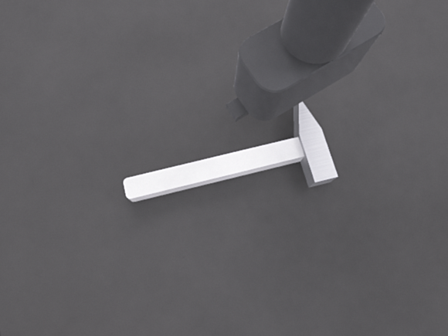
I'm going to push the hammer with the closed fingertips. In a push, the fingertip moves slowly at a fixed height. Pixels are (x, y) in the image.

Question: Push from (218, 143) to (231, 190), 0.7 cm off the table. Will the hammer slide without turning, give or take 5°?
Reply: No
